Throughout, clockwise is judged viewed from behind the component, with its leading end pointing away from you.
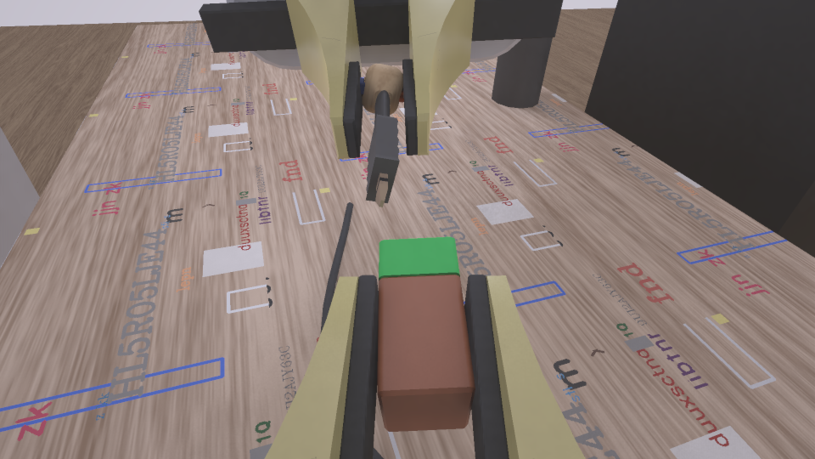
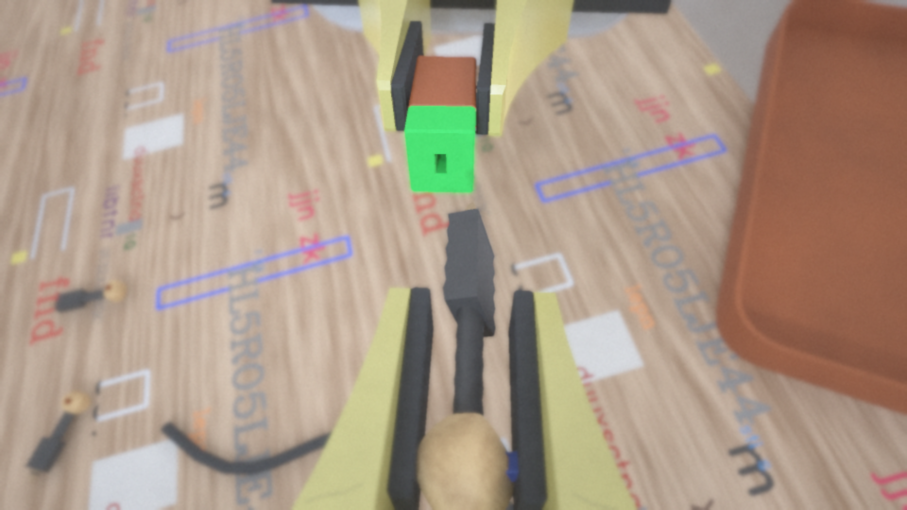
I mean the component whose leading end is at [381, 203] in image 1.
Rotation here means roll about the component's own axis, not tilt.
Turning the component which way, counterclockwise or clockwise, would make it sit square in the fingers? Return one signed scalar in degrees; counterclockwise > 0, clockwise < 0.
-15
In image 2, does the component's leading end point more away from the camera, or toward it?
away
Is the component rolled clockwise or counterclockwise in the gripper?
counterclockwise
